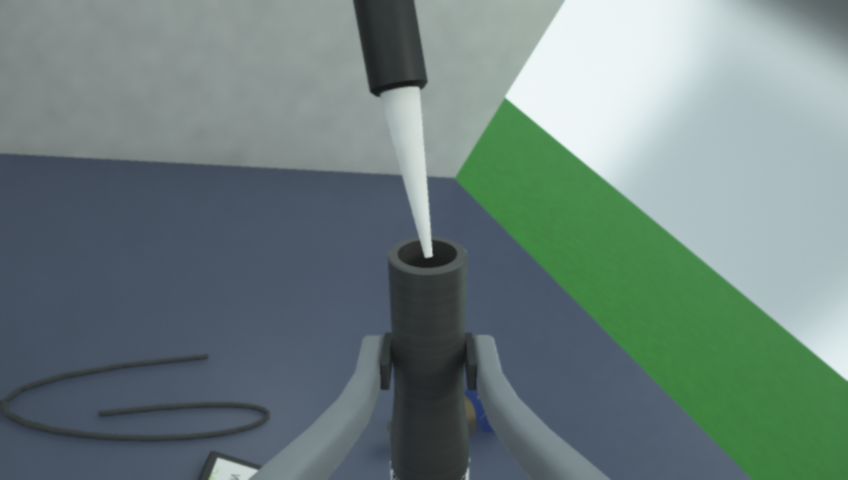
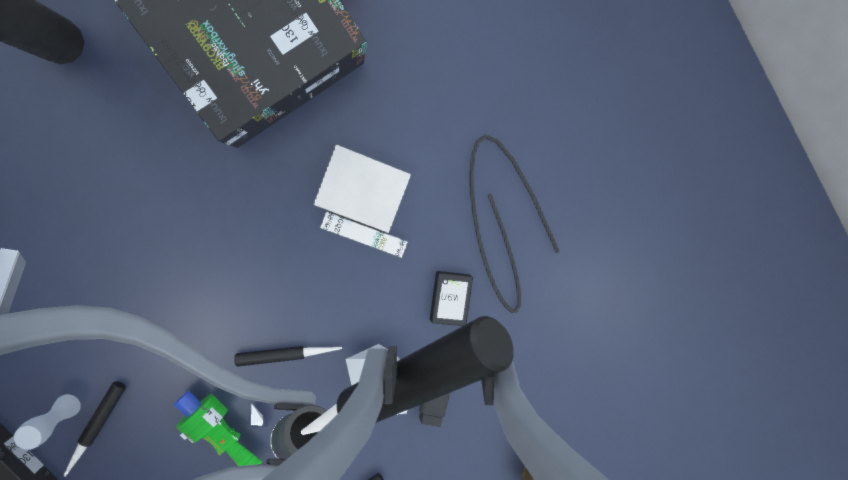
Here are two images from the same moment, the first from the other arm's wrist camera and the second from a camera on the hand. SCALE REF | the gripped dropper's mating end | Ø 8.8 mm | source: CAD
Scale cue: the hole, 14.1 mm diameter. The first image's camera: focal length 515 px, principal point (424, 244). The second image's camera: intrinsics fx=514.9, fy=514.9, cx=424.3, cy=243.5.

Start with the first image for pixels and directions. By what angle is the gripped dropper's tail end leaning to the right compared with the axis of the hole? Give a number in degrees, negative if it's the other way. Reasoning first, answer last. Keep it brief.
Tip at (428, 256)
50 mm back along its center line: (389, 31)
If it were straight, that would be at (426, 19)
The difference has a component of 40.1 px to the left
At about 4.98 px/mm, that's 40.1 / 4.98 = 8.1 mm
Its tail end leans asin(8.1 / 50) = 9° that way, so its tip points to the right
=> -9
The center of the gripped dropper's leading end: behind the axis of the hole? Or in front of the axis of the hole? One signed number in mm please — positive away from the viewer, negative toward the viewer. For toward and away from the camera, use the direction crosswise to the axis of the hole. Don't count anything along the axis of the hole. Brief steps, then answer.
Tip at (428, 256), hole at (427, 253)
Gap along the axis ≈ 0.5 mm
Pushed straight in, it lands at (428, 258)
Its miss has a component of 5.1 px toward the viewer
Scale that way ≈ 2.04 px/mm
Offset = 5.1 / 2.04 = 2.5 mm
=> -2.5
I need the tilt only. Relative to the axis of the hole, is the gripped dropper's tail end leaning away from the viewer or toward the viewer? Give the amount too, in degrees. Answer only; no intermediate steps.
away, 19°
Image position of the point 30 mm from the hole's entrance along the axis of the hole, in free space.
(426, 125)
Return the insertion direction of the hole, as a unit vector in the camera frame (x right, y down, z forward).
[0.01, 0.89, 0.45]
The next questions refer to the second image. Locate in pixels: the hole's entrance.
(310, 431)
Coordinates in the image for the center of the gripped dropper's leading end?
(303, 432)
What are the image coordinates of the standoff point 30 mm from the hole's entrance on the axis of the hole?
(319, 427)
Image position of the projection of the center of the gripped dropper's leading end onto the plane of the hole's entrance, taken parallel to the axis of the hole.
(303, 432)
